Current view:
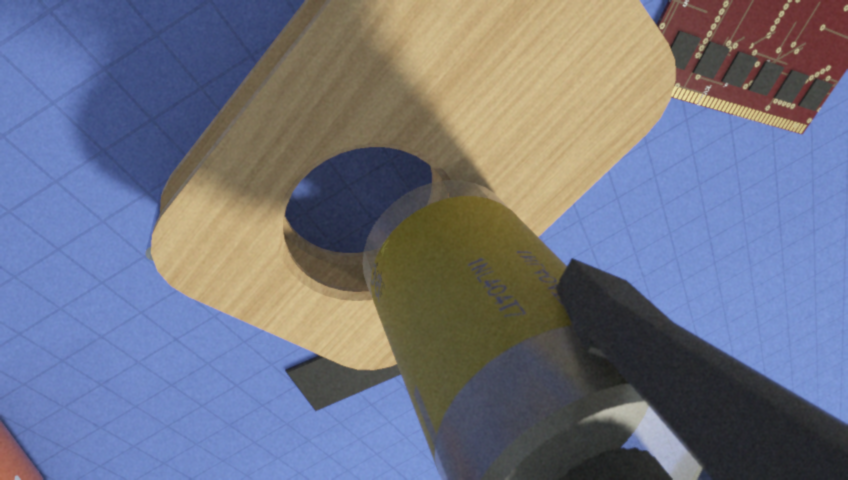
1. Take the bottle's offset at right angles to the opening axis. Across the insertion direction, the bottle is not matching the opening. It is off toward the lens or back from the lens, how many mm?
Back from the lens, 14.1 mm.

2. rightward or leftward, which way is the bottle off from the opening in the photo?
rightward

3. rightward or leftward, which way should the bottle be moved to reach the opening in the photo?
leftward

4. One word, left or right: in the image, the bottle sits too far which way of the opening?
right

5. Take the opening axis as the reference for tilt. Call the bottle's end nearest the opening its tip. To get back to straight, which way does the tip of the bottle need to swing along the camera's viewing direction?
Toward the camera

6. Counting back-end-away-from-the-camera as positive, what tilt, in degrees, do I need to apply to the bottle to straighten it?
4 degrees

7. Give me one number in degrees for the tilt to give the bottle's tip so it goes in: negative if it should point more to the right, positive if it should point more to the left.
-3°

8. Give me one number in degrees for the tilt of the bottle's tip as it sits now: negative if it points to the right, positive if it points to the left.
+3°

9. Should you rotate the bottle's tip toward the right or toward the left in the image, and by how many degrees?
Toward the right, 3°
